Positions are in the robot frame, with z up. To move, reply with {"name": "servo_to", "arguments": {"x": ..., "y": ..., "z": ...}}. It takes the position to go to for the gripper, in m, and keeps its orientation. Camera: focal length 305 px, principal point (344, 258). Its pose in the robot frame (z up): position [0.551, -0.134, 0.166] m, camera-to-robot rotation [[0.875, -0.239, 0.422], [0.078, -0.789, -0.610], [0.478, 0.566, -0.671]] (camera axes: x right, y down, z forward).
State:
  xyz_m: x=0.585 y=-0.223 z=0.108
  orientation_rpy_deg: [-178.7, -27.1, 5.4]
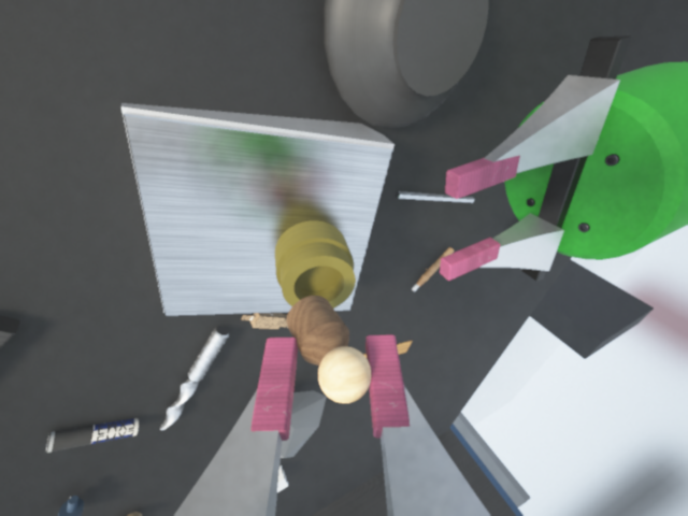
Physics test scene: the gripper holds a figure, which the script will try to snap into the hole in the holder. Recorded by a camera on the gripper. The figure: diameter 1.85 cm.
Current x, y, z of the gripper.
x=0.585 y=-0.223 z=0.108

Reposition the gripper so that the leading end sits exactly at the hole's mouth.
{"name": "servo_to", "arguments": {"x": 0.597, "y": -0.225, "z": 0.093}}

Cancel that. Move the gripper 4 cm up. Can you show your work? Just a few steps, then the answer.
Now at x=0.585 y=-0.223 z=0.108
Move by x=0.000 y=0.000 z=0.040
x: 0.585 + 0.000 = 0.585
y: -0.223 + 0.000 = -0.223
z: 0.108 + 0.040 = 0.148
So: {"name": "servo_to", "arguments": {"x": 0.585, "y": -0.223, "z": 0.148}}

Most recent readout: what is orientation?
[-178.7, -27.1, 5.4]
